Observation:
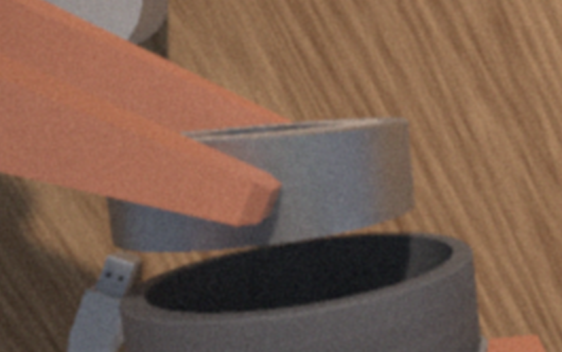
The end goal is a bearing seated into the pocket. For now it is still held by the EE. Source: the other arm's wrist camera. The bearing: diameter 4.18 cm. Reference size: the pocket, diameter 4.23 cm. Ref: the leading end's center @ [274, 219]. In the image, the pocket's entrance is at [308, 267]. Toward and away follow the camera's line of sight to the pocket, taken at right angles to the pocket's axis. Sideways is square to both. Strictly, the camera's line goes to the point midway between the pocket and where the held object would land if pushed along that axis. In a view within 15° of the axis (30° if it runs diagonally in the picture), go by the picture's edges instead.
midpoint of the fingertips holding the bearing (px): [307, 177]
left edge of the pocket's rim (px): [145, 292]
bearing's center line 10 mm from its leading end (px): [267, 154]
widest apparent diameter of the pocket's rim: 312 px
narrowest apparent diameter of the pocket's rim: 63 px
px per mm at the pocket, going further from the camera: 1.5
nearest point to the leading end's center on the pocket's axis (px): [303, 221]
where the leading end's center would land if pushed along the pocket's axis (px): [280, 263]
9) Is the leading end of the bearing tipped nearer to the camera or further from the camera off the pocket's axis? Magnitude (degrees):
0°
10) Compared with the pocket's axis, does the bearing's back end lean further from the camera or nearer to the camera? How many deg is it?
0°
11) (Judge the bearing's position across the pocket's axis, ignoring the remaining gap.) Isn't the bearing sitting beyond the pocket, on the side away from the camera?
Yes
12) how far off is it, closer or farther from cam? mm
farther, 5 mm
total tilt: 0°
